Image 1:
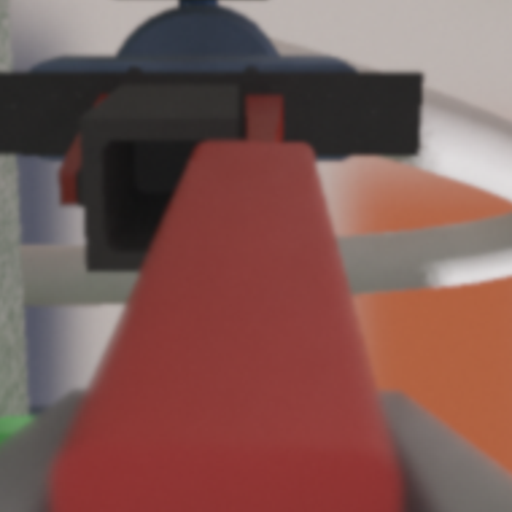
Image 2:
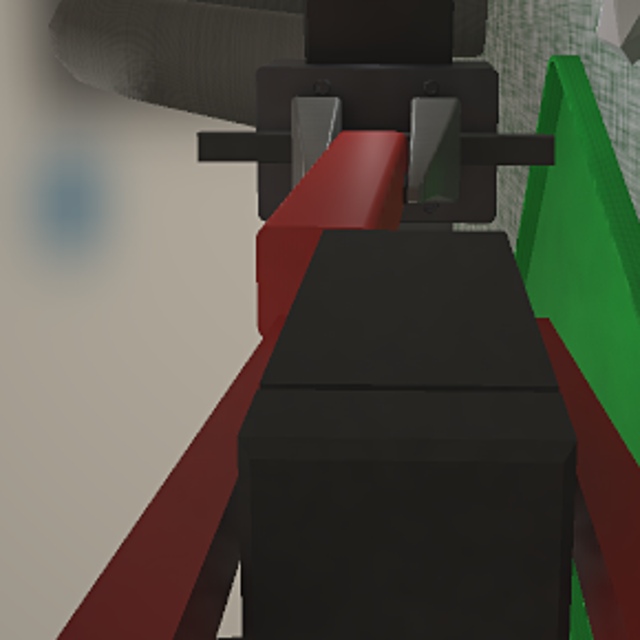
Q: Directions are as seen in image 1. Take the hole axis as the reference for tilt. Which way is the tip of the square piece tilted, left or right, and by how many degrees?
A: Right, 1.8 degrees

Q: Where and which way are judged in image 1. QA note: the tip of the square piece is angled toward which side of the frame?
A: Right

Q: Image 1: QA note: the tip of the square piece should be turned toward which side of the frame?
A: Left

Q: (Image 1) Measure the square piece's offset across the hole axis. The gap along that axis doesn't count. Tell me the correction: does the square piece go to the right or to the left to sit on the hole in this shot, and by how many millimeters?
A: To the left, 15.8 millimeters

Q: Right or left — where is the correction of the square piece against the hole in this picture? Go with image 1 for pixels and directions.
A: Left

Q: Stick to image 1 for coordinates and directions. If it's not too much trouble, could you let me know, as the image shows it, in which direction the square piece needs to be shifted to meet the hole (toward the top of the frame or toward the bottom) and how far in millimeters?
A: Toward the bottom of the frame, 1.5 mm
